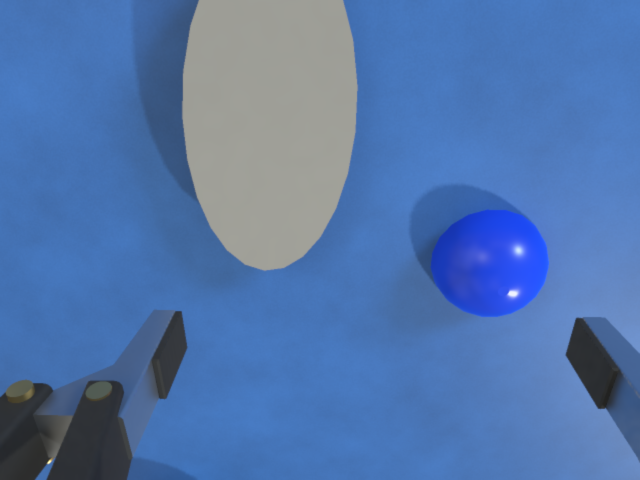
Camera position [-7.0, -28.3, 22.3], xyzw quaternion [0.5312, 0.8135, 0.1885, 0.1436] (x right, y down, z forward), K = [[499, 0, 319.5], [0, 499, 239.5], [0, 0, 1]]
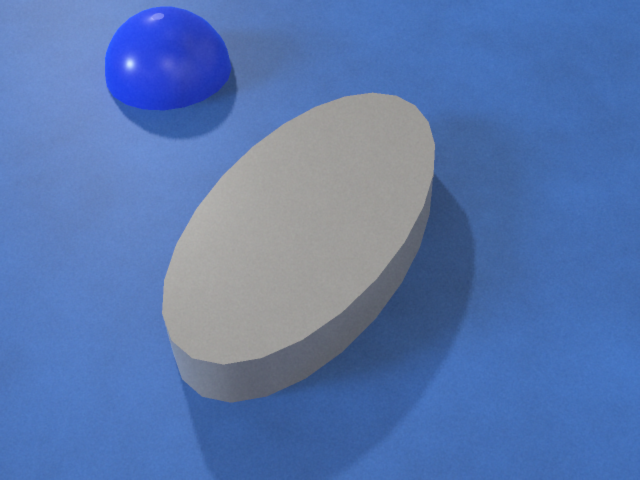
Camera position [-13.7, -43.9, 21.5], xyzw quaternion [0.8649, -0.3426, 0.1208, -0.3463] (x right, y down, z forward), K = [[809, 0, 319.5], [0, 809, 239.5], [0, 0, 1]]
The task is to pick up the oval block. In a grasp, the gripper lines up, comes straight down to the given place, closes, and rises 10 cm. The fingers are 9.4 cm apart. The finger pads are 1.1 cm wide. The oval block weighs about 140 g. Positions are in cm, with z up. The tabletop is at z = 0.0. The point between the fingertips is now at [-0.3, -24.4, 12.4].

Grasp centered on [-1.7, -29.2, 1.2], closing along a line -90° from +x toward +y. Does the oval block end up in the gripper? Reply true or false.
true
